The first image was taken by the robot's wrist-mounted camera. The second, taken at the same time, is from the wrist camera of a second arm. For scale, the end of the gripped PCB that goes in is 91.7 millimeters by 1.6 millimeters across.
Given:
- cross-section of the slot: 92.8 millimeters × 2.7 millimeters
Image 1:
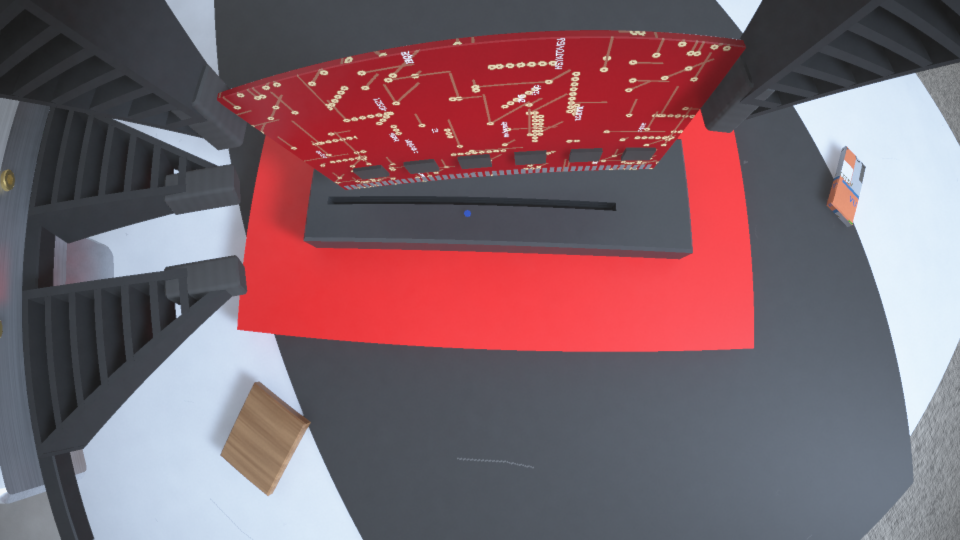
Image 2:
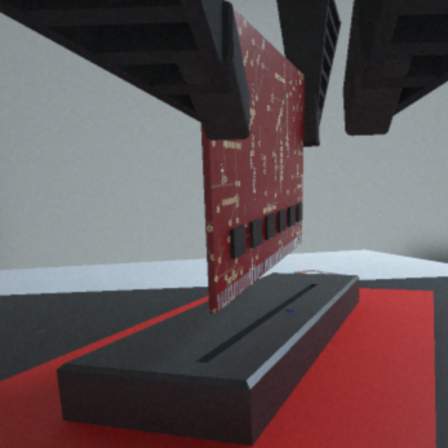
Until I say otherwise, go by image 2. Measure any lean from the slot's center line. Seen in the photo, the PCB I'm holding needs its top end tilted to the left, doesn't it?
Yes
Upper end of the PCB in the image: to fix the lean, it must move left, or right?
left
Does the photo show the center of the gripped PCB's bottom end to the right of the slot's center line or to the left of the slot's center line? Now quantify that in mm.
left, 1.7 mm
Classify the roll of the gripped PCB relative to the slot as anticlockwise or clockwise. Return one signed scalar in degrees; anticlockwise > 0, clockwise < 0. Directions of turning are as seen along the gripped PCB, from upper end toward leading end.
4.2
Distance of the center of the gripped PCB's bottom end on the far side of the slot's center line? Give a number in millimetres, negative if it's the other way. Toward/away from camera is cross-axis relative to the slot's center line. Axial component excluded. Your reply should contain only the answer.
9.5
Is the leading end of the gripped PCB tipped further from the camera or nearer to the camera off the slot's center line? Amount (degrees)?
further, 5.1 degrees
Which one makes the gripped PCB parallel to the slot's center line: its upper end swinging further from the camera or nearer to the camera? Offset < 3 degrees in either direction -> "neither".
further
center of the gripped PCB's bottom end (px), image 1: (495, 173)
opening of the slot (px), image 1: (468, 200)
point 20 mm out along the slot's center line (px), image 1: (462, 176)
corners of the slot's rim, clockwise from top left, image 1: (331, 196), (612, 202), (612, 210), (330, 204)
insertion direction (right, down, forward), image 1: [0.04, 0.16, 0.99]
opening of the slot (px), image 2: (276, 310)
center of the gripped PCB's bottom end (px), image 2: (269, 268)
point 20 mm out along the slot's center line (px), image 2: (274, 241)
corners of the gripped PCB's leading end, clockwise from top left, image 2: (213, 310), (296, 244), (300, 244), (220, 311)
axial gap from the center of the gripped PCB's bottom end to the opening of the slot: 11.2 mm
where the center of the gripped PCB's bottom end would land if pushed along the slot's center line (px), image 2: (270, 303)
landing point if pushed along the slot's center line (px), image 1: (495, 186)
